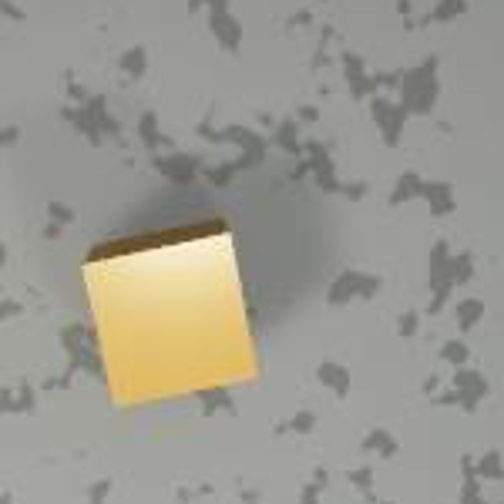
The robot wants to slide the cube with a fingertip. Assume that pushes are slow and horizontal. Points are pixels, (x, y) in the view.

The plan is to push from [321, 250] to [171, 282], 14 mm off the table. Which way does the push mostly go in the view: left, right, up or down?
left

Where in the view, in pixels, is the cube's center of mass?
[171, 308]

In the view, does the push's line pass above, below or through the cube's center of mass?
Above it

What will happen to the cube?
It slides, and turns counterclockwise by about 20° (seen from above).
